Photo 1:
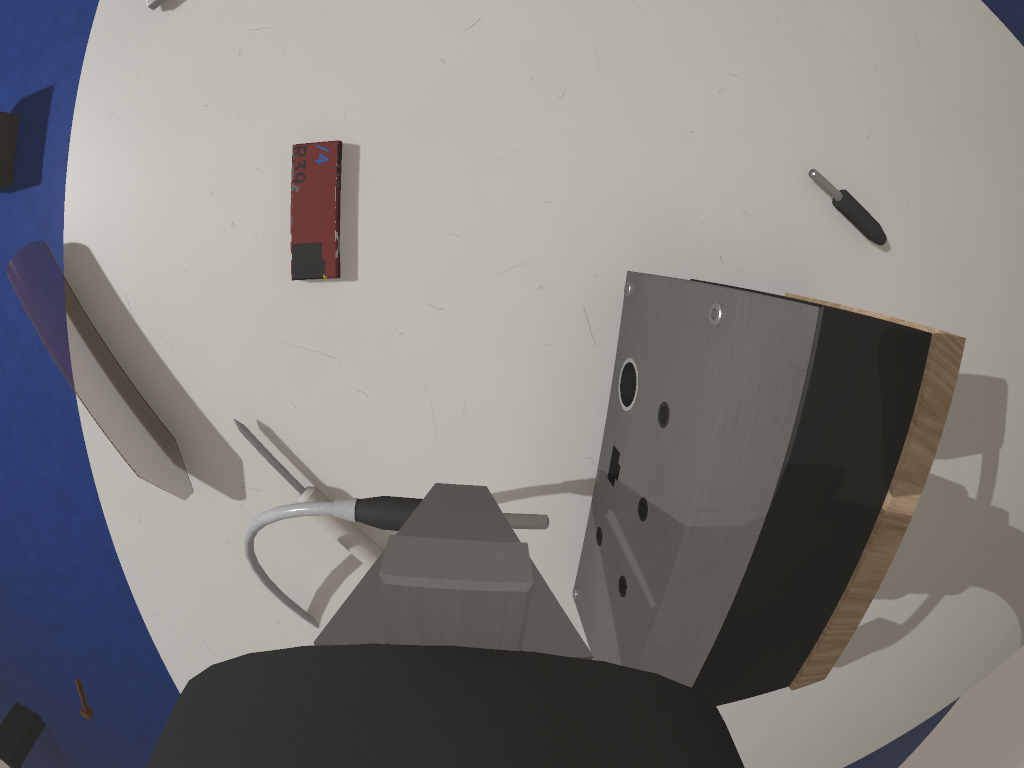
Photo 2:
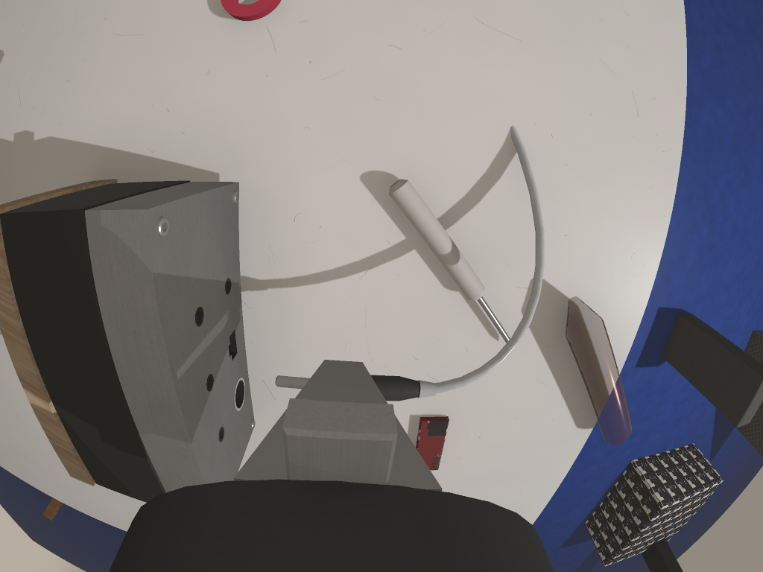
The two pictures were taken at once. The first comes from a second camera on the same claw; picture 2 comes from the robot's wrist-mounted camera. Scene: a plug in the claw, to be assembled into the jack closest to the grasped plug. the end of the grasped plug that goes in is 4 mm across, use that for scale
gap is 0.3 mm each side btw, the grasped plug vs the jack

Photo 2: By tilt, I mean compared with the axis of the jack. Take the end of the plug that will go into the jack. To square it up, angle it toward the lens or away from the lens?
Away from the lens
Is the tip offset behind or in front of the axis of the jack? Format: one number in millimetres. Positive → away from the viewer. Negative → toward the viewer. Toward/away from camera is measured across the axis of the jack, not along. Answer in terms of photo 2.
-2.1
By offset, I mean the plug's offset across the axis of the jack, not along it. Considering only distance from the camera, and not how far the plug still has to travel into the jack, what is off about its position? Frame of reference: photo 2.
It is too close to the camera
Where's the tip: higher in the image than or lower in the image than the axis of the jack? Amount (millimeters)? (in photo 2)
3.8 mm higher
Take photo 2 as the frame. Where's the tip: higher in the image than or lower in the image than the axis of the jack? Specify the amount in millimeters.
3.8 mm higher
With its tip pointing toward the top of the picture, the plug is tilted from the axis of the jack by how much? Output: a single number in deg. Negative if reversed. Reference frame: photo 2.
-1.3
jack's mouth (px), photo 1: (642, 509)
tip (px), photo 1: (548, 522)
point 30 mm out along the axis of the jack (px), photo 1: (532, 509)
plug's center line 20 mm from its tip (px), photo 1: (470, 519)
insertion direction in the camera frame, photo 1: [0.99, 0.06, 0.12]
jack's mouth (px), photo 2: (210, 382)
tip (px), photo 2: (276, 380)
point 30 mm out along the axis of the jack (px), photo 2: (289, 393)
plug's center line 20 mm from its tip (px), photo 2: (333, 385)
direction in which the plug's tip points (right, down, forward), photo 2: [-0.99, -0.07, -0.09]
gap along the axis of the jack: 25.4 mm
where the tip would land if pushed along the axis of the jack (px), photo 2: (209, 371)
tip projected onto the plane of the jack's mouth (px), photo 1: (638, 521)
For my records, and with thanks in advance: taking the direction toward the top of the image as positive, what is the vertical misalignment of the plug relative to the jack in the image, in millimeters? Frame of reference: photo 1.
-3.2 mm
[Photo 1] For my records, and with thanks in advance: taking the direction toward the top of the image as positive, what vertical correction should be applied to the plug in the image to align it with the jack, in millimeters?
+3.2 mm
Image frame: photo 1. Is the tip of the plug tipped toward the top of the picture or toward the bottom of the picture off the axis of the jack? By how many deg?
1.1° down
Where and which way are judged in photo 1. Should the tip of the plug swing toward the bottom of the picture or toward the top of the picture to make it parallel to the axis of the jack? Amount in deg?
1.1° up
